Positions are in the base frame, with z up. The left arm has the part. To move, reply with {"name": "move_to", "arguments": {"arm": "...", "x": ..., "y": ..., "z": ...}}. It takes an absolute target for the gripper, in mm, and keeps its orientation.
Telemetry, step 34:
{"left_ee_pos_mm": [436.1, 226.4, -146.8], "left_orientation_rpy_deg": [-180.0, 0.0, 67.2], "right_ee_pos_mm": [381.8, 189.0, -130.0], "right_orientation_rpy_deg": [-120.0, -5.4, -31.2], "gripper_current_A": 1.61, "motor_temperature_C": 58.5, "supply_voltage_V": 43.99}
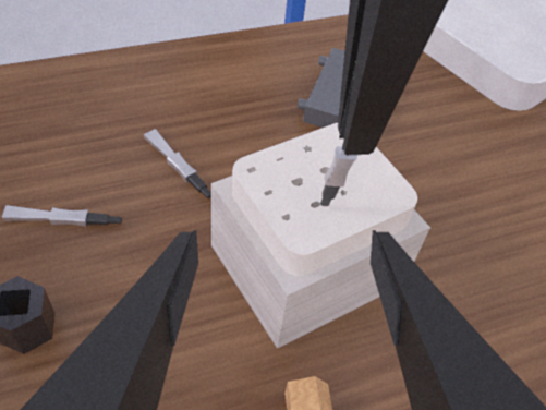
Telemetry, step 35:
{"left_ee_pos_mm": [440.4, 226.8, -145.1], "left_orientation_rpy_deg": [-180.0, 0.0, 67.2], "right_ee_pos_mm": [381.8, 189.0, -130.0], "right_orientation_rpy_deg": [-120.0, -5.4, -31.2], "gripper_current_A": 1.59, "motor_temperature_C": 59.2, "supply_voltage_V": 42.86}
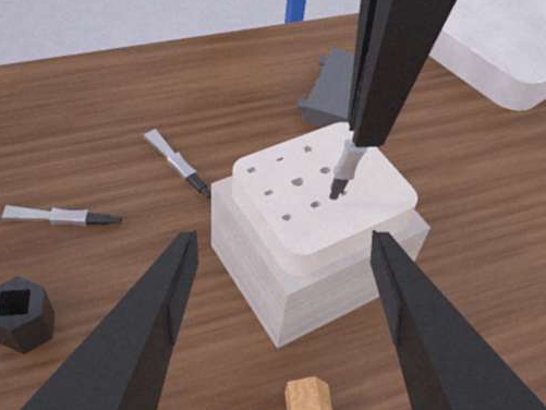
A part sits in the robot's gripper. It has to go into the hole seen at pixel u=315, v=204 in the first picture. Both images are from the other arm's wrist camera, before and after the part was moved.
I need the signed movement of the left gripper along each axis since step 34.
[4.3, 0.4, 1.7]

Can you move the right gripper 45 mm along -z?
{"name": "move_to", "arguments": {"arm": "right", "x": 381.8, "y": 189.0, "z": -175.0}}
